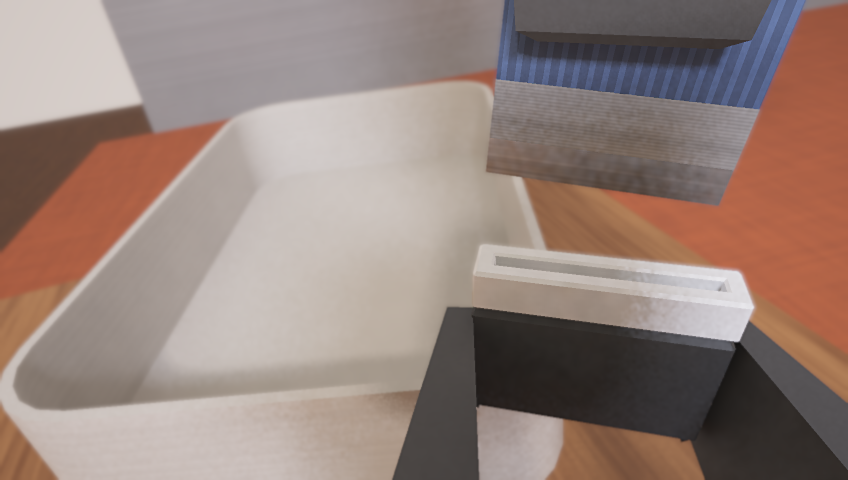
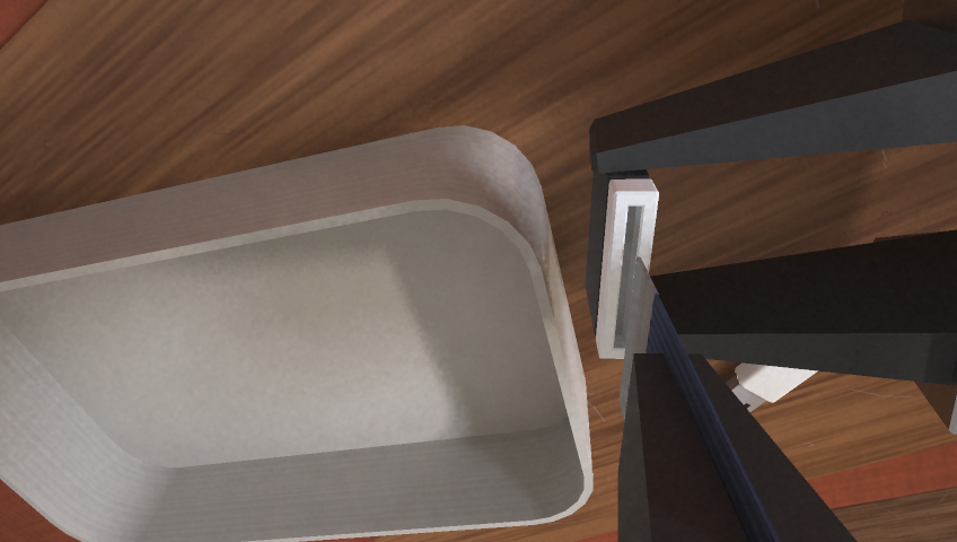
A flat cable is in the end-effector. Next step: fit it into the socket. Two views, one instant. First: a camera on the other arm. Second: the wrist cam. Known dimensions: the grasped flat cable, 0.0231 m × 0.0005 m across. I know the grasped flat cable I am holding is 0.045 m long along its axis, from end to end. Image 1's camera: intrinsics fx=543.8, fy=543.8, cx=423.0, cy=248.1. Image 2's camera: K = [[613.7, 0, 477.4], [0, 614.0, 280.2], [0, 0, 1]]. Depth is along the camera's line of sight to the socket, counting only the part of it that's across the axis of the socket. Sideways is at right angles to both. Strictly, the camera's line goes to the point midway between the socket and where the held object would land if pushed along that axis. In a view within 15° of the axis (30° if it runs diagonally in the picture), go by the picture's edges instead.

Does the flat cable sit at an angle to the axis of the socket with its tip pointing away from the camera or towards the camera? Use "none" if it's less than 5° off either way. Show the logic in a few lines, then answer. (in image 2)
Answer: If it were straight, the flat cable would be seen about 37° from end-on
It's seen about 34° from end-on
Its tail end leans 37 - 34 = 3° towards the camera, so its tip points away from the camera
Answer: none
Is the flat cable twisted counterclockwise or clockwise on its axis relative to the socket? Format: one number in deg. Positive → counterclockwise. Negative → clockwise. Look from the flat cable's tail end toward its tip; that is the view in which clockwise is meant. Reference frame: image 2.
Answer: -1
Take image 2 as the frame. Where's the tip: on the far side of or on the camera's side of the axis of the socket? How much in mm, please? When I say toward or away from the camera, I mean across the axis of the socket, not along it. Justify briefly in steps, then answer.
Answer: Image 2: tip at (628, 333), socket at (627, 283)
Image 1: tip at (597, 187), socket at (606, 271)
Let g be the gap along the axis, d the offset away from image 2's camera, and s the offset to the right in image 2
s ≈ -1.8 mm
In image 2 it looks 6.7 mm out along the axis: 0.53 g + 0.85 d + 0.02 s = 6.7
In image 1 it looks 8.2 mm out along the axis: 0.8 g - 0.28 d - 0.53 s = 8.2
Solving: g = 9.7 mm, d = 1.9 mm
Answer: far side, 1.9 mm
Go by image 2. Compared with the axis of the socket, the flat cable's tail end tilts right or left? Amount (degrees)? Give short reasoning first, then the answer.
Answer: Tip at (628, 333)
10 mm back along its center line: (644, 377)
If it were straight, that would be at (642, 380)
The difference has a component of 3.3 px right
At about 8.33 px/mm, that's 3.3 / 8.33 = 0.4 mm
Its tail end leans asin(0.4 / 10) = 2° that way, so its tip points left
Answer: right, 2°
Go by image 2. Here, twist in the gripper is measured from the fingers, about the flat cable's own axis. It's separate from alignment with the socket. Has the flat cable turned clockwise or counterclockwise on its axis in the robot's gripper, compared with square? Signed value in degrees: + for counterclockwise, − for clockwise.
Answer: -1
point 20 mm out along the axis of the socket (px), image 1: (644, 94)
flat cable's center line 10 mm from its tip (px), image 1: (622, 93)
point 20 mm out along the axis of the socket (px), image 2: (653, 367)
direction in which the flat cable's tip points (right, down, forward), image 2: [0.03, -0.45, 0.89]
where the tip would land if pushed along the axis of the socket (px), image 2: (618, 296)
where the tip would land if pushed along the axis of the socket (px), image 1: (583, 262)
